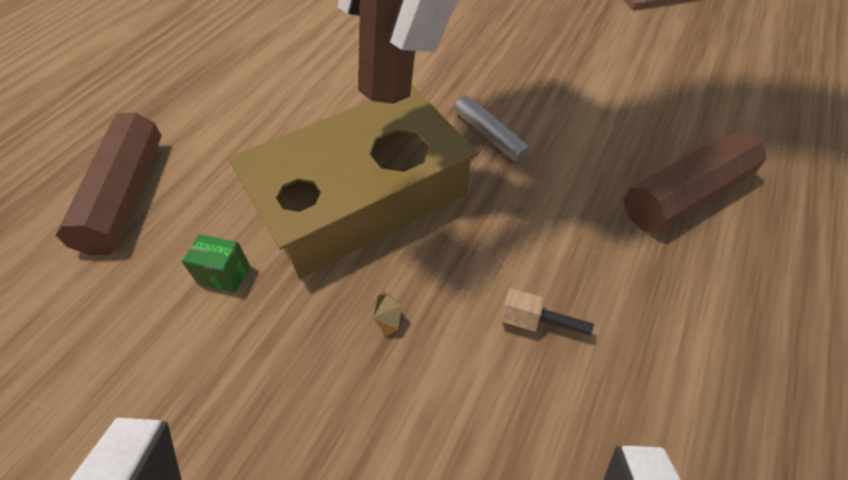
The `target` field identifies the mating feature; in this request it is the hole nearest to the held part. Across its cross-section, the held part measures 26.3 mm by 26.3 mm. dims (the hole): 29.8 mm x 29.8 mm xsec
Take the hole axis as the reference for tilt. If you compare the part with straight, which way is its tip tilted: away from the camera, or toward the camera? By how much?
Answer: Toward the camera, 3.6 degrees
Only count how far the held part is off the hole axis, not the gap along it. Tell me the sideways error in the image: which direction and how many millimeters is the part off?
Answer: Left, 5.3 mm
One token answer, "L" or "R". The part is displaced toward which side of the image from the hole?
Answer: L
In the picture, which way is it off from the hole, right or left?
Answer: left
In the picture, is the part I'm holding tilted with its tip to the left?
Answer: Yes
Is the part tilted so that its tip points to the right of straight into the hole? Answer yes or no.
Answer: no
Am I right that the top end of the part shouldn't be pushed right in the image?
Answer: Yes
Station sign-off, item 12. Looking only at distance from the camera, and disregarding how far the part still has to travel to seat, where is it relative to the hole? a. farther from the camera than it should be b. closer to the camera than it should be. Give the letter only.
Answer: a
